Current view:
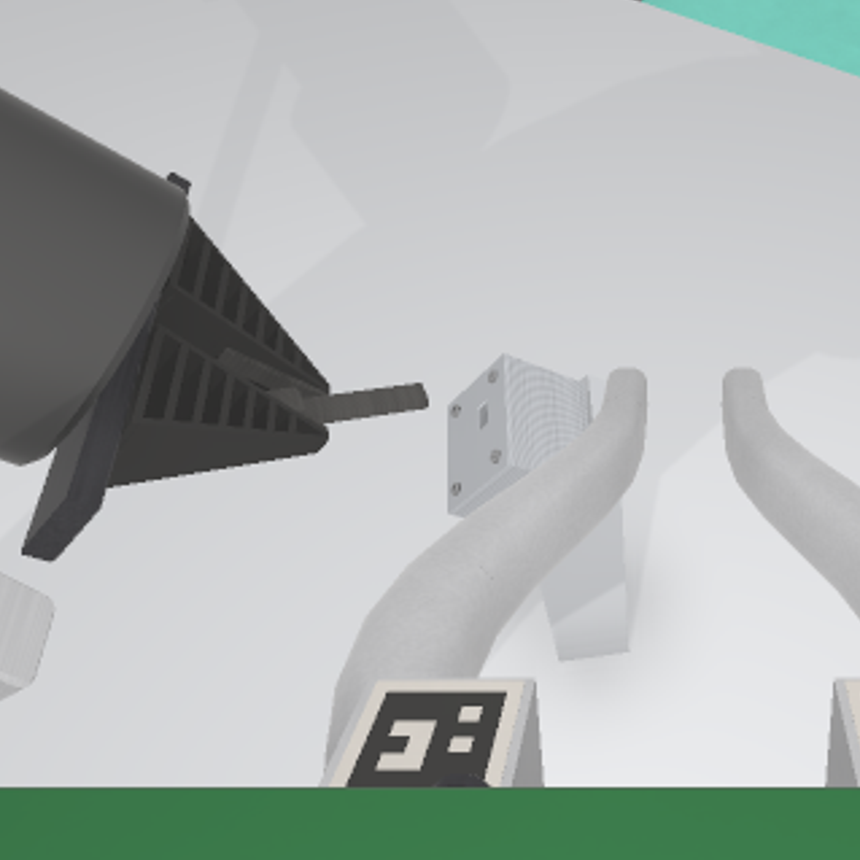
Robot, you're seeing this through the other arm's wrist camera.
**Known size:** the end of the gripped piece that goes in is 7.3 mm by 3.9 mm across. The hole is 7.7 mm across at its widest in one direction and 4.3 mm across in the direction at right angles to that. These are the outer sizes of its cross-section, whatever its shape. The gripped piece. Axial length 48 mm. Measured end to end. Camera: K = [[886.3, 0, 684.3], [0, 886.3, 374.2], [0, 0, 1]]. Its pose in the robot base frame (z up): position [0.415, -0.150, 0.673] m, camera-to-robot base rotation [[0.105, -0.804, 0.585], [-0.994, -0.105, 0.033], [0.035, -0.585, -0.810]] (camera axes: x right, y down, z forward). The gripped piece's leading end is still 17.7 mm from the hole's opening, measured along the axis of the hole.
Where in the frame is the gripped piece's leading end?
(424, 395)
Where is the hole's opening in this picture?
(482, 415)
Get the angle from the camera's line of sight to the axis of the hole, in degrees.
63°
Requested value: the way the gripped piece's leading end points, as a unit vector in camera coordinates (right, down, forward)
[0.86, -0.13, 0.49]
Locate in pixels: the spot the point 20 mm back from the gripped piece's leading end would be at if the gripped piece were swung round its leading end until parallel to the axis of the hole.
(358, 374)
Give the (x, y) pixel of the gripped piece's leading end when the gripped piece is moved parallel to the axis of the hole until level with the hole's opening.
(478, 412)
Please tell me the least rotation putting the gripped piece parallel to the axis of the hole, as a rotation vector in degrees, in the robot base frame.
[19, 15, -12]
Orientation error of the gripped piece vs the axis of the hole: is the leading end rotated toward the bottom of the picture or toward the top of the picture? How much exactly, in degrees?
Up, 26°
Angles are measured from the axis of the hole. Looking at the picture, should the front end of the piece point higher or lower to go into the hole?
lower
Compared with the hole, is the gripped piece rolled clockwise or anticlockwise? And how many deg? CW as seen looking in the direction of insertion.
Unclear from this view: somewhere between 8° anticlockwise and 57° anticlockwise. A closer look or another angle would help.
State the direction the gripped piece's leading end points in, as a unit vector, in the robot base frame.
[0.48, -0.82, -0.29]
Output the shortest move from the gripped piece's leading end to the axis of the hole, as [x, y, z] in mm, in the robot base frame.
[-2.1, -2.1, 1.8]
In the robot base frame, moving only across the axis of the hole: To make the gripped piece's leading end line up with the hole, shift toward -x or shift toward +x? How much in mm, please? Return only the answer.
-x, 2 mm
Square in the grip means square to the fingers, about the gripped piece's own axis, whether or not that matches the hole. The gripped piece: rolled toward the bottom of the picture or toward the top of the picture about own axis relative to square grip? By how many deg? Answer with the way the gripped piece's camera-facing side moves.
Can't tell exactly from this view: somewhere between 13° up and 37° down. I'd look again from closer, or from another side.
